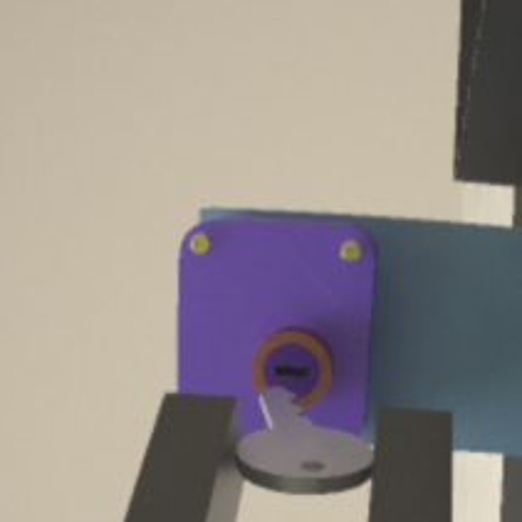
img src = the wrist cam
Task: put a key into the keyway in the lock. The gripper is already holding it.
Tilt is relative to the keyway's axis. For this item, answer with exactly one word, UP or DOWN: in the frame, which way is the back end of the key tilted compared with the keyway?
DOWN
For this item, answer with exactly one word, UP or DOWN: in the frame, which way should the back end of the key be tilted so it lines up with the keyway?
UP
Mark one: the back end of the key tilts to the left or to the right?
right
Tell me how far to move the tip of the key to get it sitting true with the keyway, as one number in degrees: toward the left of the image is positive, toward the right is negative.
-16°
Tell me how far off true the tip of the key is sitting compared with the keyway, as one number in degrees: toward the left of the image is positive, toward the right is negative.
16°
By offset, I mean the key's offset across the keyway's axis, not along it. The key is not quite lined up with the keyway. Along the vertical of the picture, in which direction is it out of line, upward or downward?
Upward
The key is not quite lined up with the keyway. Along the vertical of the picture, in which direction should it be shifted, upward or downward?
Downward
